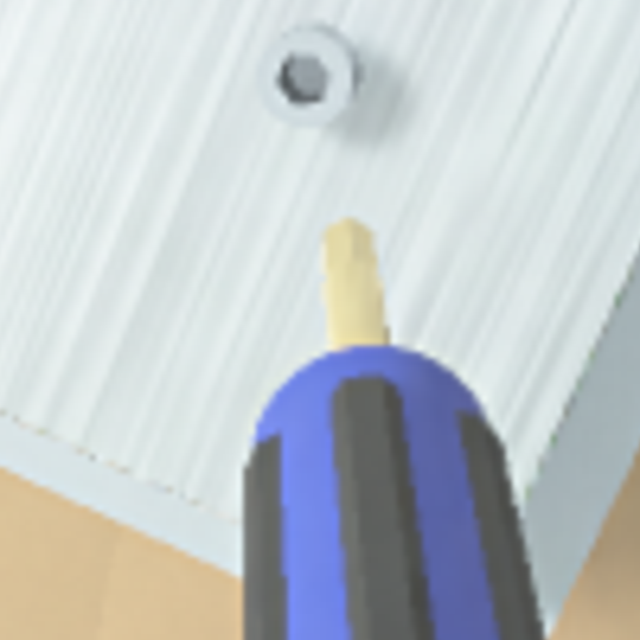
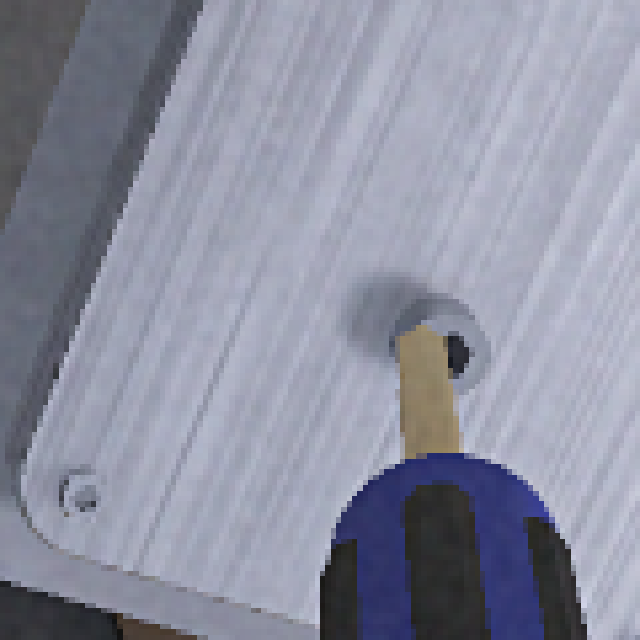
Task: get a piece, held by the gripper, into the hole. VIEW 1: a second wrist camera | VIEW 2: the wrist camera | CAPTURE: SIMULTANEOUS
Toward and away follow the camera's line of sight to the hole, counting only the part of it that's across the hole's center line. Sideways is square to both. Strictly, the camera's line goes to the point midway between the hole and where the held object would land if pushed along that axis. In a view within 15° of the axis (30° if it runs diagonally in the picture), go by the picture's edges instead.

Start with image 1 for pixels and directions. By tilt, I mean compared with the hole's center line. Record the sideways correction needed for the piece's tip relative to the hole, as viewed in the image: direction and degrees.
Right, 11°

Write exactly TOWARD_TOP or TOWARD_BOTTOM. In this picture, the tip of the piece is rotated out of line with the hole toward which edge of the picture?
TOWARD_TOP

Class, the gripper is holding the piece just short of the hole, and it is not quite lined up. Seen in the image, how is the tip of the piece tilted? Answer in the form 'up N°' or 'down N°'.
up 5°

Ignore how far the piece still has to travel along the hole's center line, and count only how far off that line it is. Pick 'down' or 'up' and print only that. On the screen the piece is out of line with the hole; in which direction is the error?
down

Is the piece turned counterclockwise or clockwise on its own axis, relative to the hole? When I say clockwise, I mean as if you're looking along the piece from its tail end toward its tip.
counterclockwise

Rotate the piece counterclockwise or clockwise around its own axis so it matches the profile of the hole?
clockwise

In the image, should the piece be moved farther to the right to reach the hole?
No

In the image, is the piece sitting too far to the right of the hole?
Yes

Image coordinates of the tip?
(347, 242)

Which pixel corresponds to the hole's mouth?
(303, 79)

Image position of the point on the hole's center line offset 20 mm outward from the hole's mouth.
(250, 127)

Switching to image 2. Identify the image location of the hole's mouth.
(446, 357)

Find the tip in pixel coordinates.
(421, 349)

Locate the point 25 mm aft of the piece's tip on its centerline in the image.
(434, 468)

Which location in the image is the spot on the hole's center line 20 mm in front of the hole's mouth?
(513, 464)

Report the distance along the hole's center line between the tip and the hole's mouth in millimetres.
17.2 mm

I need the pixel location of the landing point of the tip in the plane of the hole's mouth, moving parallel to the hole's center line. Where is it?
(368, 262)

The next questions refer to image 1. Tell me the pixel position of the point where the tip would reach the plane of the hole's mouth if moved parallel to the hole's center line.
(387, 194)
